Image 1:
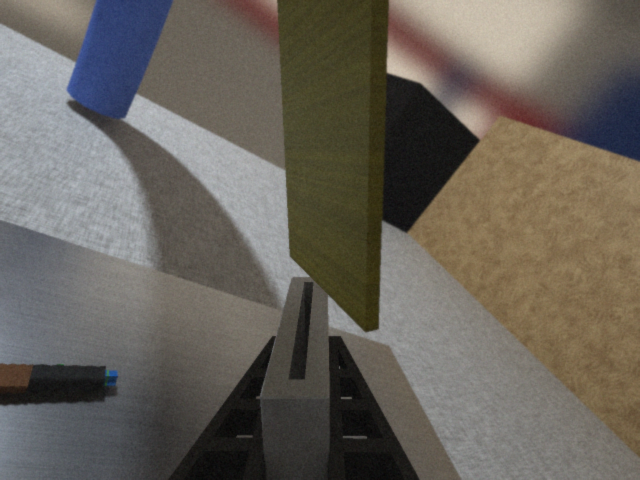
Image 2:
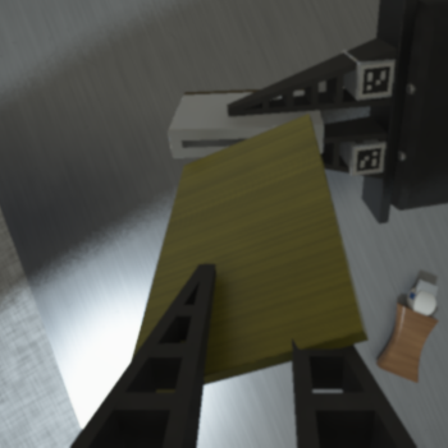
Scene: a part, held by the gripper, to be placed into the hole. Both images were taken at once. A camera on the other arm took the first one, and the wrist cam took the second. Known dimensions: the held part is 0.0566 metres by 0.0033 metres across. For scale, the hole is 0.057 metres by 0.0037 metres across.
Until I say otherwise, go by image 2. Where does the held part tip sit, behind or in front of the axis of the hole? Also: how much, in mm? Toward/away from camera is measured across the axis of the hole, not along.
in front, 5.7 mm
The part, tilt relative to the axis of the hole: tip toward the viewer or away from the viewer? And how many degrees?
toward, 1°
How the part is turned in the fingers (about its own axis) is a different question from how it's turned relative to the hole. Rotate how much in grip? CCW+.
-23°
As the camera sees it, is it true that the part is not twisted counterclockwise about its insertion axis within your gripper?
No
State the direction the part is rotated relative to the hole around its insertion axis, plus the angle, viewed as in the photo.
counterclockwise, 23°
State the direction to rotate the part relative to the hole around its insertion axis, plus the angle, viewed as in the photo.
clockwise, 23°
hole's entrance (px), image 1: (304, 317)
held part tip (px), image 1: (322, 284)
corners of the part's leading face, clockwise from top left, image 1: (289, 256), (298, 255), (378, 330), (365, 333)
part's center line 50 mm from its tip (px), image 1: (319, 101)
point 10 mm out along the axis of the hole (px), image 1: (303, 287)
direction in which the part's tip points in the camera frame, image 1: [0.02, 0.96, 0.27]
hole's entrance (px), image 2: (245, 142)
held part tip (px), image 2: (245, 143)
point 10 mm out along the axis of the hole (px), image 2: (244, 153)
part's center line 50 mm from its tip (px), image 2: (242, 223)
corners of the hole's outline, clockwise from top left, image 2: (181, 140), (311, 136), (310, 143), (182, 147)
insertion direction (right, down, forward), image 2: [0.03, -0.48, 0.88]
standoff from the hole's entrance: 11.3 mm
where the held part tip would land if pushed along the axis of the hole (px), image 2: (246, 130)
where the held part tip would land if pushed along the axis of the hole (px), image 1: (322, 318)
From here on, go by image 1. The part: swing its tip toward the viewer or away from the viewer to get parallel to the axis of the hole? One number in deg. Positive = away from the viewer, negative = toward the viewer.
-1
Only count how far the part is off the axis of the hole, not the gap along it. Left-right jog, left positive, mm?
5.6 mm
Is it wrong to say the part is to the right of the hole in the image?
No
